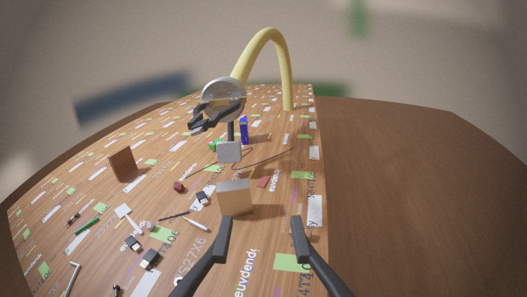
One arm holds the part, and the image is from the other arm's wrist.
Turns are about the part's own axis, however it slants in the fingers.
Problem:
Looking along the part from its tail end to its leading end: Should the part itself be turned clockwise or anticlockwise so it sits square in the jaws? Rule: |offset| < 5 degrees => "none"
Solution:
Anticlockwise

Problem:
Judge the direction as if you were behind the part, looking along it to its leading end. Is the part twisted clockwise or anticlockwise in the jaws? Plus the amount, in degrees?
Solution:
Clockwise, 12.9 degrees

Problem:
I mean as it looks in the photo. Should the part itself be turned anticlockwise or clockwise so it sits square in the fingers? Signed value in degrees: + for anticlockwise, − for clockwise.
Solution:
-12.9
